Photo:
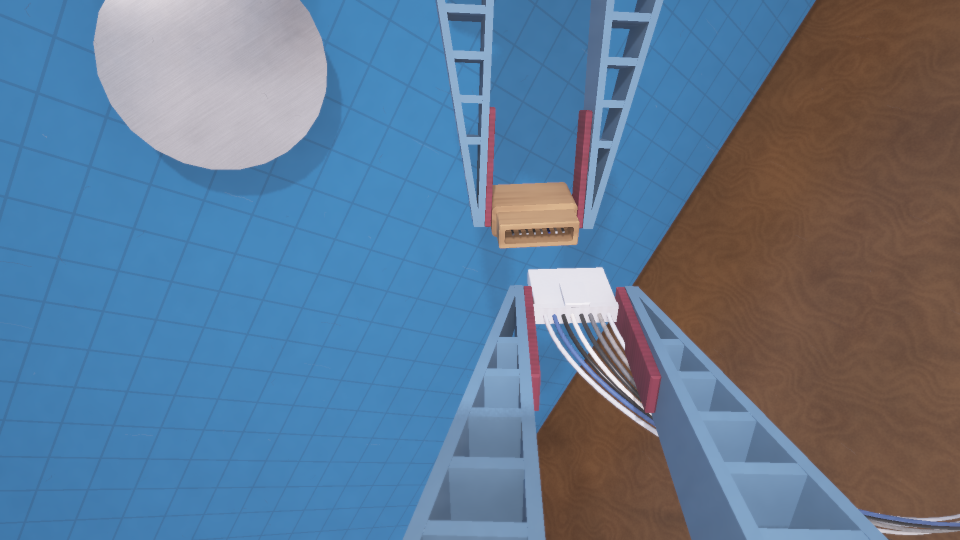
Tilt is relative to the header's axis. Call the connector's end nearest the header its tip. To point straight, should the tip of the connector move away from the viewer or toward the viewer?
toward

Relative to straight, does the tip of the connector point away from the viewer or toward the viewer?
away

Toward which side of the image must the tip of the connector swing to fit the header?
Left

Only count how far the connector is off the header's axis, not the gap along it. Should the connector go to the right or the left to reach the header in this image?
The left

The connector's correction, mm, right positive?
-3.7 mm

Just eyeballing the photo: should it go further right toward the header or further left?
It should go further left.

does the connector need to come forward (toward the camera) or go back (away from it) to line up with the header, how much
forward, 1.4 mm

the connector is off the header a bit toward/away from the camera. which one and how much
away, 1.4 mm

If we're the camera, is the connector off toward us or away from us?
away from us
